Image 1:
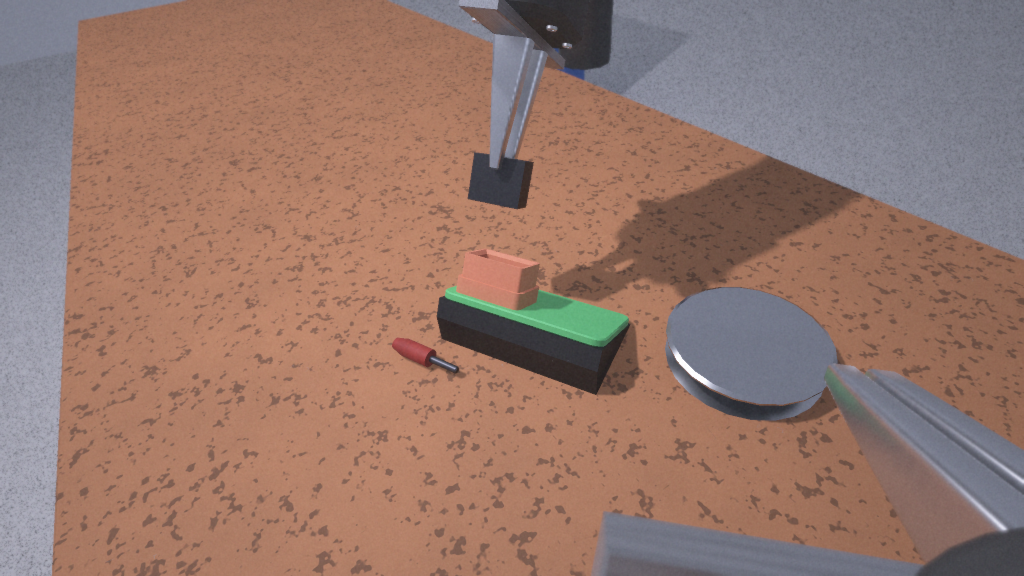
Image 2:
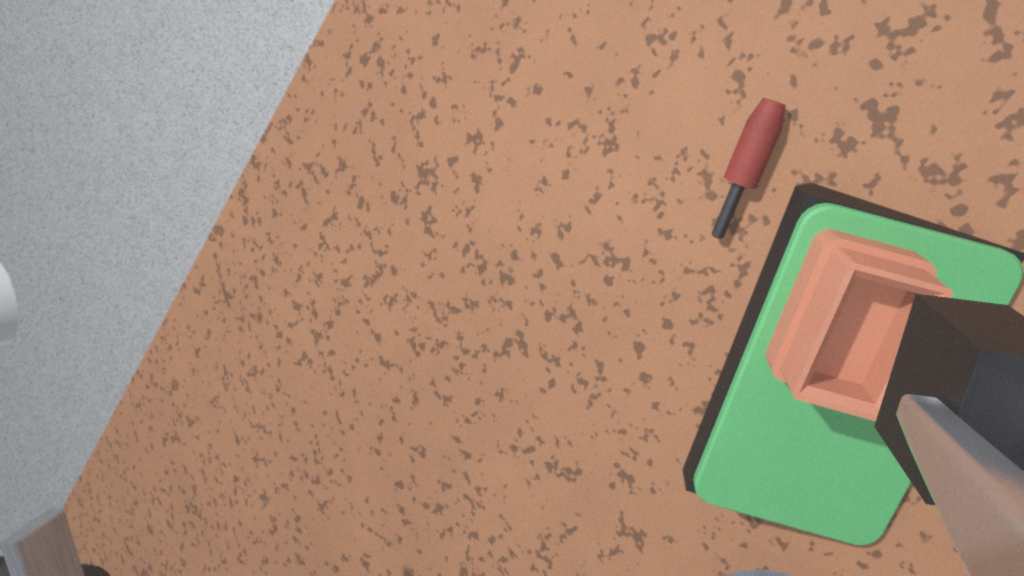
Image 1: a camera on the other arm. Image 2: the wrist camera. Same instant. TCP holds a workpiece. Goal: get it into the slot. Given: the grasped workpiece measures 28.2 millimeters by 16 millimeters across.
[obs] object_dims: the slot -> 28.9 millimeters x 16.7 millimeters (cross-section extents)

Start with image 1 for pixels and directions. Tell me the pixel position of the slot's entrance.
(503, 258)

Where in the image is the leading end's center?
(497, 203)

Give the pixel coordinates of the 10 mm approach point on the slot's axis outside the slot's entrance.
(506, 240)

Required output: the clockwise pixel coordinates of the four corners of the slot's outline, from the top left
(472, 253), (487, 250), (532, 262), (519, 266)

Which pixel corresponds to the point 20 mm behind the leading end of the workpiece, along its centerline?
(503, 166)

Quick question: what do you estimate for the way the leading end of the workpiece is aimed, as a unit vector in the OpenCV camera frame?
[-0.16, 0.95, 0.25]

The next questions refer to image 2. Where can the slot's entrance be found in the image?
(869, 346)

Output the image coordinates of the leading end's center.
(937, 368)

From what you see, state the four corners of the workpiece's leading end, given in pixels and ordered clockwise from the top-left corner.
(915, 293), (1007, 304), (958, 438), (873, 426)

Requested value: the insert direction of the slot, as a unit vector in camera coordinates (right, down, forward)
[0.13, -0.34, 0.93]

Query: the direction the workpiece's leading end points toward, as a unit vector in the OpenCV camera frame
[0.13, -0.34, 0.93]

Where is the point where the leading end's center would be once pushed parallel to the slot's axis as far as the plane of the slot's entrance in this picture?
(883, 312)

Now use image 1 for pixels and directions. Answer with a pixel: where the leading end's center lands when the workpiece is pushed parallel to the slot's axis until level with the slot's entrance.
(488, 254)

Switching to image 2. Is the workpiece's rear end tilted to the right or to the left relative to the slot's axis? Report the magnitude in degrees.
0°

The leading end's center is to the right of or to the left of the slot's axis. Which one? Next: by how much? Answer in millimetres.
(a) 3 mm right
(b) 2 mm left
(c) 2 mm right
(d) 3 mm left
c

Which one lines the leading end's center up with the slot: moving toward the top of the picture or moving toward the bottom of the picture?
down

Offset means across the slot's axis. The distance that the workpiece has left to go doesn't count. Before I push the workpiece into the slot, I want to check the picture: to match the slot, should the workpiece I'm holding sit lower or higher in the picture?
lower

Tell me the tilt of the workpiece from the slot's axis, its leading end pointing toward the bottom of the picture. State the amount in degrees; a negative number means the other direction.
0

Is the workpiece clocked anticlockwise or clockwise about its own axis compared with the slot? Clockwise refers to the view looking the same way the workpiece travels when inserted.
anticlockwise

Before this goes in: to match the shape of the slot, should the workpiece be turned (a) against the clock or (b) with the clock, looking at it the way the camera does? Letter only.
b

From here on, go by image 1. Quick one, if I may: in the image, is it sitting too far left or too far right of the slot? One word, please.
left

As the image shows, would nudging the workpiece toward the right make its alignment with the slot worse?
No
